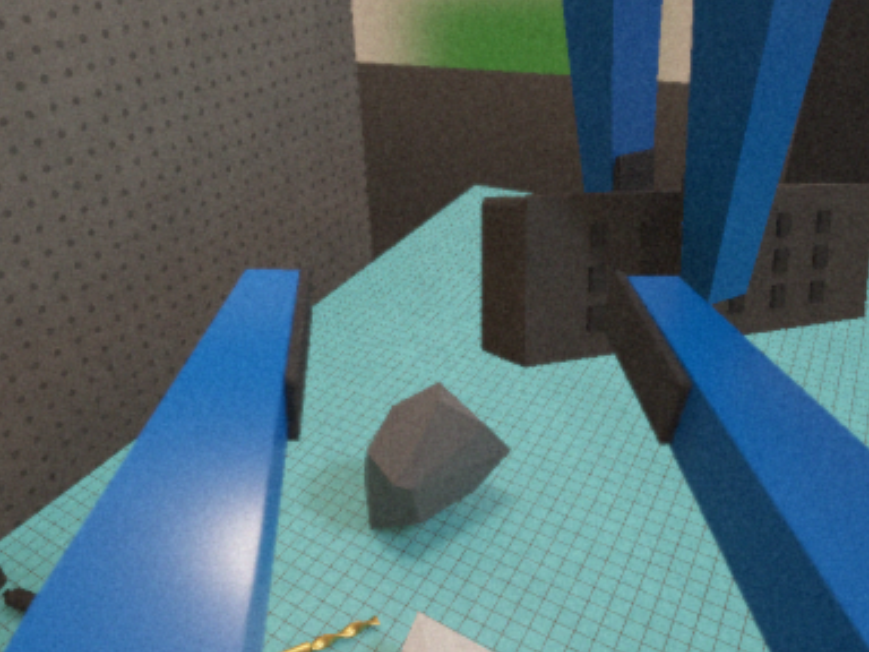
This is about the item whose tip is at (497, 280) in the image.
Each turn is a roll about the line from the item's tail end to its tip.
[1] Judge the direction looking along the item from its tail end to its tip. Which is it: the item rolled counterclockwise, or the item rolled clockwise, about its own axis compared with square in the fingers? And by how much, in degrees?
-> Clockwise, 10 deg

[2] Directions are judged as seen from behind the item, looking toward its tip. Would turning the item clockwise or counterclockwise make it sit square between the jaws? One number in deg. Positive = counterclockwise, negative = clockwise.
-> 10

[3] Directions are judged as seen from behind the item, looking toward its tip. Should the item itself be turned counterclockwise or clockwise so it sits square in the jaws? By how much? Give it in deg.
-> Counterclockwise, 10 deg

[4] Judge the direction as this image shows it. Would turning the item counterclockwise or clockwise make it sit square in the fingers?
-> Clockwise
